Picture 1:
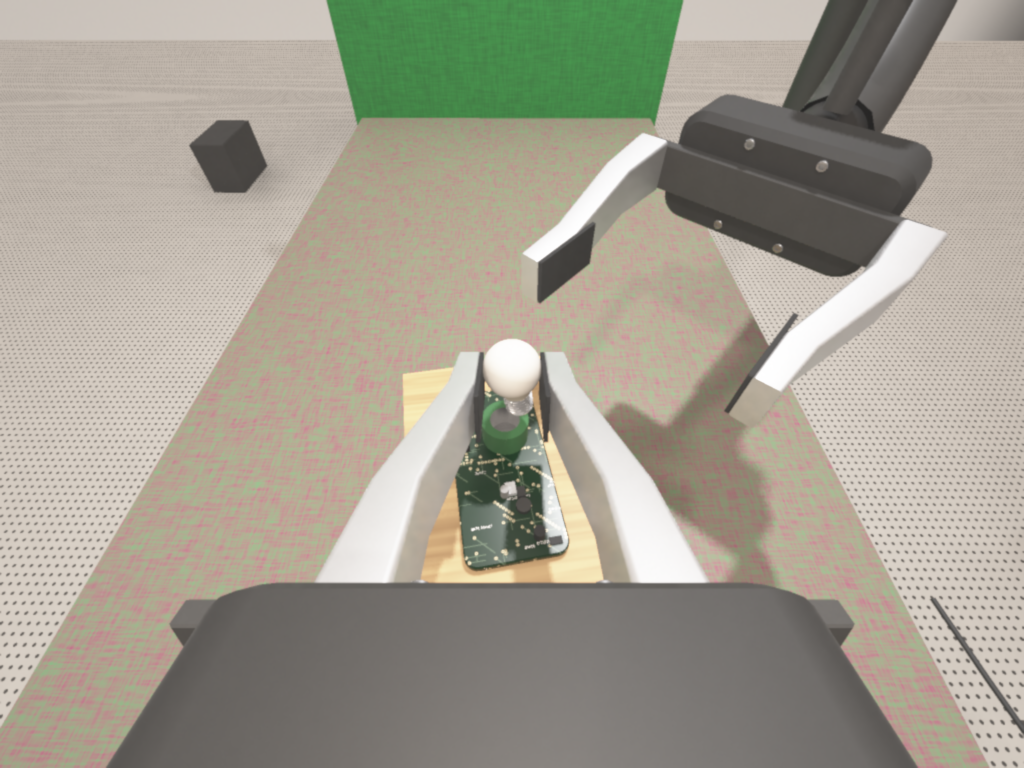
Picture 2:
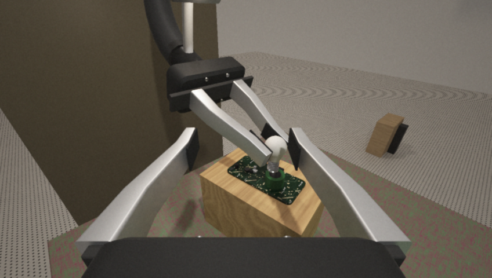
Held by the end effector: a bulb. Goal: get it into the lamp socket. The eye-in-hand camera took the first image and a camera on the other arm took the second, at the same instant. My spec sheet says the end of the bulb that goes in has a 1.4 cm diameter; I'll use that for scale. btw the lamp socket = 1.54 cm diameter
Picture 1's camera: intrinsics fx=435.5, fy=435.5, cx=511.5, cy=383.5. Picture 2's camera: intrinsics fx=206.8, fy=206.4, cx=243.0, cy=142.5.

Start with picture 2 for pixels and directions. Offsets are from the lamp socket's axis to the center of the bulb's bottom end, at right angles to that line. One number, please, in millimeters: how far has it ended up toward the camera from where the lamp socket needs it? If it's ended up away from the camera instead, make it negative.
+6.4 mm

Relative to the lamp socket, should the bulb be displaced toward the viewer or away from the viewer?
Away from the viewer

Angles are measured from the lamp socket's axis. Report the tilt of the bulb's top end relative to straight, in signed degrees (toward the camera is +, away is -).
-9°

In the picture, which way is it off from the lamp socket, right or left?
left

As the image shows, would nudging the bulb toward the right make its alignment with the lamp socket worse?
No
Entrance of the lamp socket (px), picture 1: [504, 419]
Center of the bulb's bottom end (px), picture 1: [519, 404]
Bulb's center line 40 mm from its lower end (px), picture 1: [509, 354]
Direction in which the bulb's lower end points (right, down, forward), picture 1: [0.12, 0.57, 0.82]
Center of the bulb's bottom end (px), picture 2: [272, 169]
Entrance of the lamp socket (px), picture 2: [275, 174]
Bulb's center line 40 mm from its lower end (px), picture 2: [276, 139]
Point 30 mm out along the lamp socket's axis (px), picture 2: [277, 154]
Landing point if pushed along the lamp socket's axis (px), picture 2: [271, 177]
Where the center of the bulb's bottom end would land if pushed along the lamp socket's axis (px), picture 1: [519, 418]
